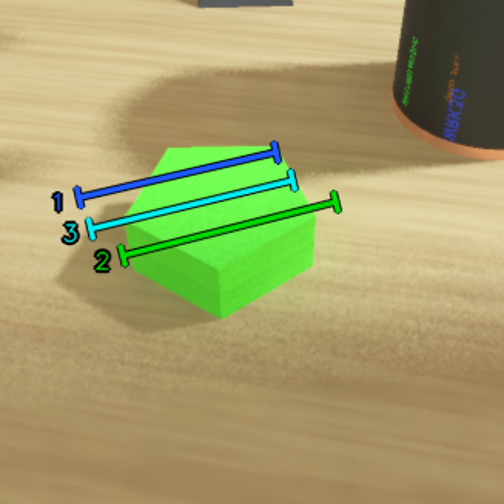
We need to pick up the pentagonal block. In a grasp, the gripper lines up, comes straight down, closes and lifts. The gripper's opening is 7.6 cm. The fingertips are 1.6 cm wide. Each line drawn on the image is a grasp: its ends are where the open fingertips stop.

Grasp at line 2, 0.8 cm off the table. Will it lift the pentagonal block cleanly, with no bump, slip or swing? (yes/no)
yes
